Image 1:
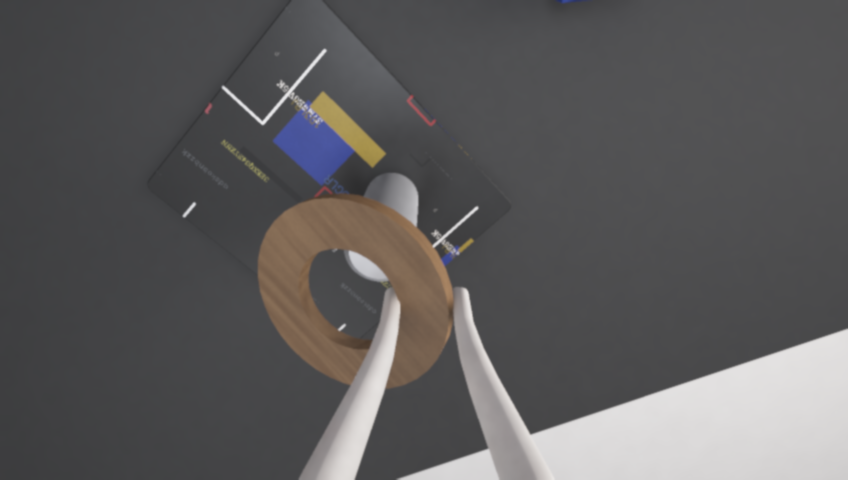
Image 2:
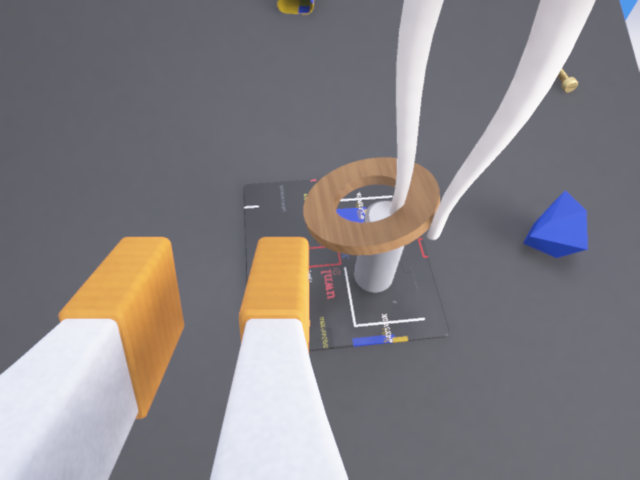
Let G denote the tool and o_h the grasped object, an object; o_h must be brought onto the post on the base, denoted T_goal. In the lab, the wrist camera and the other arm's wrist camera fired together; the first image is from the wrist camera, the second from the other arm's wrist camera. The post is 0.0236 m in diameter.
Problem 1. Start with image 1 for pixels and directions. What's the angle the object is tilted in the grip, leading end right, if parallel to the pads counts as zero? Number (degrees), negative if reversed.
19

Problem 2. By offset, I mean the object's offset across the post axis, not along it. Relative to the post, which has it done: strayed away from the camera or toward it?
away

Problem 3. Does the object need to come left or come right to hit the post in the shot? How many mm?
Right, 3.7 mm

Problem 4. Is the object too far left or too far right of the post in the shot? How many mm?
Left, 3.7 mm

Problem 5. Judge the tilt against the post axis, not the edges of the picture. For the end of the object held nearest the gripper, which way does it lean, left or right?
left

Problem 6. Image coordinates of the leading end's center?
(355, 292)

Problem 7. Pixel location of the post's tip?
(378, 252)

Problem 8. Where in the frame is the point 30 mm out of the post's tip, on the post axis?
(367, 298)

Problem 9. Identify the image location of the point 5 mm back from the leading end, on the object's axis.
(347, 300)

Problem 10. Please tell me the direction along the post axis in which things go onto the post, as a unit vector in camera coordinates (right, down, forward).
[0.00, -0.41, 0.91]

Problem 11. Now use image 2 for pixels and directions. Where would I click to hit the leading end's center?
(371, 206)

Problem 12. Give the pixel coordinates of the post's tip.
(388, 216)

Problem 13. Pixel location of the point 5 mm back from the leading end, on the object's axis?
(369, 198)

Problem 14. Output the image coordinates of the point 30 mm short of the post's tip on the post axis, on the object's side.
(399, 176)

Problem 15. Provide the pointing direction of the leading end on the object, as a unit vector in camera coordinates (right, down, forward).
[0.22, 0.71, 0.67]

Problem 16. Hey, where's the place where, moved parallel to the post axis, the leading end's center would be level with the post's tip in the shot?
(368, 220)

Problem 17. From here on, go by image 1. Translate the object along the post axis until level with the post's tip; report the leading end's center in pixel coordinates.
(360, 276)
